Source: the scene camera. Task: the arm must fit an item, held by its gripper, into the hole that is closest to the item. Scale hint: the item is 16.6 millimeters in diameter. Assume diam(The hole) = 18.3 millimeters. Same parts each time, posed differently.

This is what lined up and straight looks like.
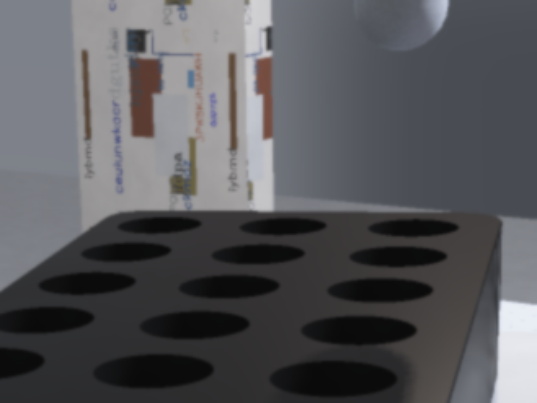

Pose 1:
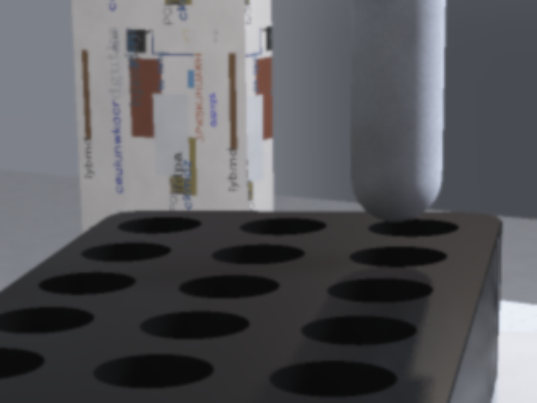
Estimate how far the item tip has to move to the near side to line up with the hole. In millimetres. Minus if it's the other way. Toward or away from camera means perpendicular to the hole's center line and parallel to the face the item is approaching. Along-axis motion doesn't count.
0
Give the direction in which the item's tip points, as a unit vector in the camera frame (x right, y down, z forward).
[0.06, 0.95, 0.30]

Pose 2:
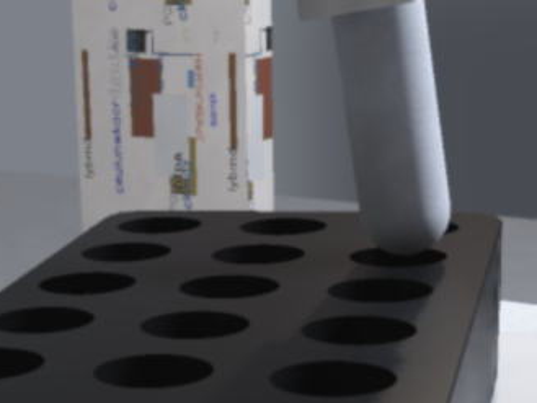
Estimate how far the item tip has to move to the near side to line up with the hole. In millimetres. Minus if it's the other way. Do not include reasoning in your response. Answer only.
+2
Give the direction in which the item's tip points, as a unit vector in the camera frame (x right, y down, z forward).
[0.20, 0.94, 0.28]

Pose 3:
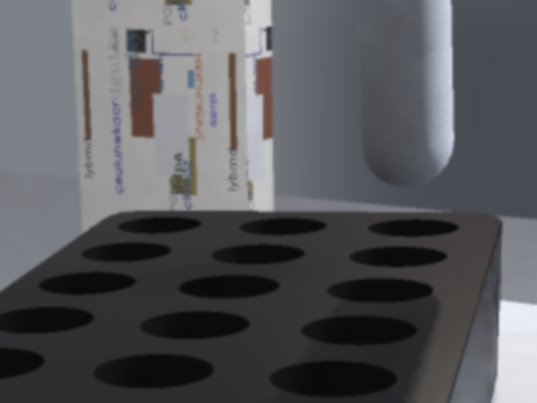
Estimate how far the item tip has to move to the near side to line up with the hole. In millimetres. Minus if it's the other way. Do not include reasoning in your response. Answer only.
-3
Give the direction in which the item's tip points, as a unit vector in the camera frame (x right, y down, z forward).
[0.10, 0.96, 0.28]

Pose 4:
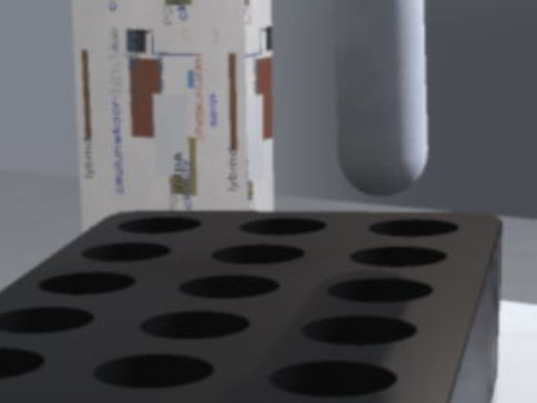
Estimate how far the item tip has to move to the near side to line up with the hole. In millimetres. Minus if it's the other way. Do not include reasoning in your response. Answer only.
+4
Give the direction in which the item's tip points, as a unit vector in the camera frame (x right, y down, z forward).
[0.11, 0.94, 0.32]

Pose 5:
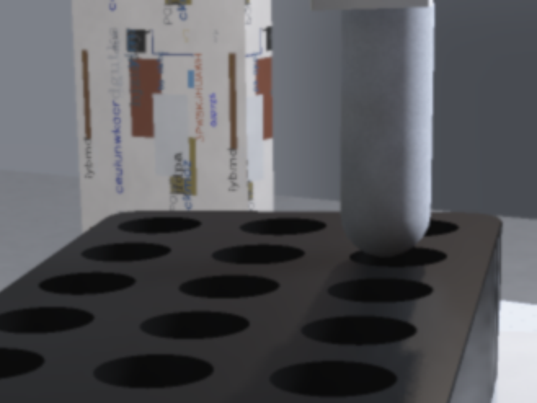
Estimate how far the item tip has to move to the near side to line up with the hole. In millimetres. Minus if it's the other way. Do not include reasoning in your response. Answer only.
+1
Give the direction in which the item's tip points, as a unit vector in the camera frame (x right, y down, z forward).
[0.06, 0.95, 0.29]

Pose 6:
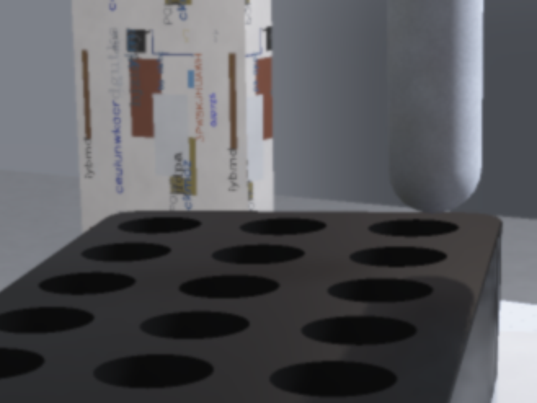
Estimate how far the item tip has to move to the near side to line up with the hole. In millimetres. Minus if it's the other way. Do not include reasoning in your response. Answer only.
-4
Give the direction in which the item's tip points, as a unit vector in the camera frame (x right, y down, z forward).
[0.06, 0.97, 0.23]

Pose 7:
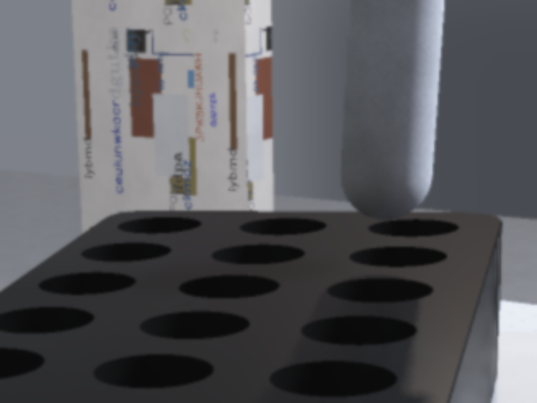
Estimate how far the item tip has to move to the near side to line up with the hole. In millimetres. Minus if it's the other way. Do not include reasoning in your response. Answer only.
-4
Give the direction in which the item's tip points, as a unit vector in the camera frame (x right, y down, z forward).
[0.02, 0.94, 0.34]
